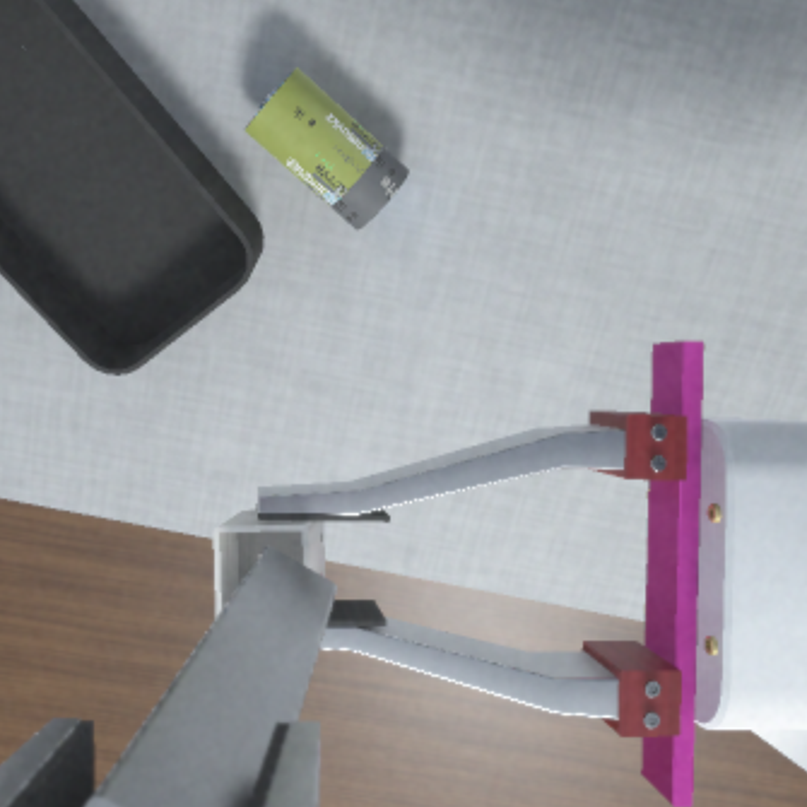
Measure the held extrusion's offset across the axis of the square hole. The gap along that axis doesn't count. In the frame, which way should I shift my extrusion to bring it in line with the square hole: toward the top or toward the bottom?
top
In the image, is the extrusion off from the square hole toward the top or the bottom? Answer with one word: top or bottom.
bottom
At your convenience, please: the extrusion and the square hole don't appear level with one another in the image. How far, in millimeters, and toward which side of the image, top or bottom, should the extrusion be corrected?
Toward the top, 4.8 mm
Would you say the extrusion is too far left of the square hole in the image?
No
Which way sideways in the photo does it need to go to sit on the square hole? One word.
left
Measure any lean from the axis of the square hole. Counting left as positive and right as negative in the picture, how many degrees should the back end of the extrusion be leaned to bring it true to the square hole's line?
2.5°
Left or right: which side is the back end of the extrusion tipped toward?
Right
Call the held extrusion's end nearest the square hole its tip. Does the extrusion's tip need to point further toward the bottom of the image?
Yes
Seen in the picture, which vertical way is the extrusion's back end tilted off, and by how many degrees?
Down, 1.9°
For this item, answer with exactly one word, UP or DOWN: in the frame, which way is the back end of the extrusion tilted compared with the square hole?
DOWN
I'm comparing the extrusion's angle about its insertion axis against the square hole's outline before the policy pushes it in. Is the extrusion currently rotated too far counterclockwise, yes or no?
No.
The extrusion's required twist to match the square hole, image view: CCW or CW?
CCW
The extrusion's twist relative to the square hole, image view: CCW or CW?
CW
